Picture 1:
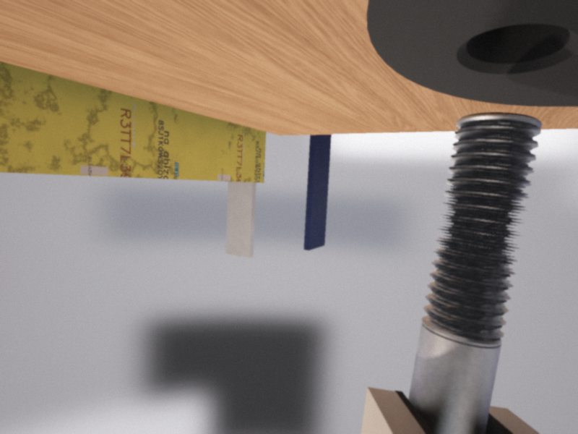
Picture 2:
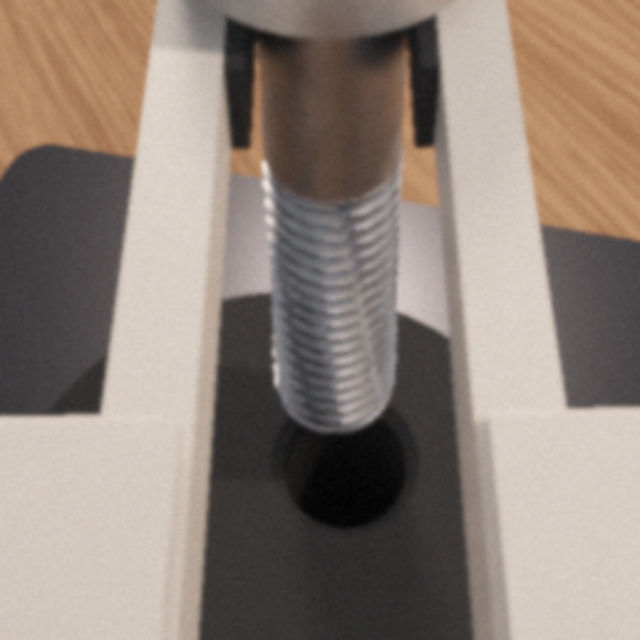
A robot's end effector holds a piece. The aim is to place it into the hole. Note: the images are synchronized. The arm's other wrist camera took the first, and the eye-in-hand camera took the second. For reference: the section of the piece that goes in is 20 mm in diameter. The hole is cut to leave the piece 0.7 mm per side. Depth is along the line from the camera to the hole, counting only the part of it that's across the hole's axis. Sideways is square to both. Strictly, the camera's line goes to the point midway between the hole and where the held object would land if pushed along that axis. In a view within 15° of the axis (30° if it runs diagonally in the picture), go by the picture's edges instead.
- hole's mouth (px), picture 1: [513, 52]
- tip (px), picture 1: [497, 121]
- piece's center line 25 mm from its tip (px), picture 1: [480, 217]
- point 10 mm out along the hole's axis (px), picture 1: [507, 93]
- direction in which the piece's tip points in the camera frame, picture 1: [0.15, -0.99, -0.06]
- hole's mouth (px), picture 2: [345, 459]
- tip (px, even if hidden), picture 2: [335, 382]
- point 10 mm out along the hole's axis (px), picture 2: [345, 429]
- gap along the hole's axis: 15.3 mm
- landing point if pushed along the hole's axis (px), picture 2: [335, 429]
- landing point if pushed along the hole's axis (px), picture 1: [506, 62]

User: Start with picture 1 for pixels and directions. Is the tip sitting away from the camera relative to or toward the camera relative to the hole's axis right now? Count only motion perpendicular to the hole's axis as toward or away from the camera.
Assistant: away

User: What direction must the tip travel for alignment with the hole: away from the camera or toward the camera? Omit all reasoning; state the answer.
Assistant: toward

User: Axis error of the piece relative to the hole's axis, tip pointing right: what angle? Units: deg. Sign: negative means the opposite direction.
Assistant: 1

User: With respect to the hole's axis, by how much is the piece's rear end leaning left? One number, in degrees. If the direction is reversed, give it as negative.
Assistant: 1

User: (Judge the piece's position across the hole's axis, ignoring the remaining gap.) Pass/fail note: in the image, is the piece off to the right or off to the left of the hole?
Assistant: Off to the left

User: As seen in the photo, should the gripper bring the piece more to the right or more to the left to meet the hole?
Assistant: It should bring it more to the right.

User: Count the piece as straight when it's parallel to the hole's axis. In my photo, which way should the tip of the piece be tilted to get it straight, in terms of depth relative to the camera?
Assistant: Away from the camera

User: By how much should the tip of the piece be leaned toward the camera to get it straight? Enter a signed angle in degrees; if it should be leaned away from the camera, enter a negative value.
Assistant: -2°
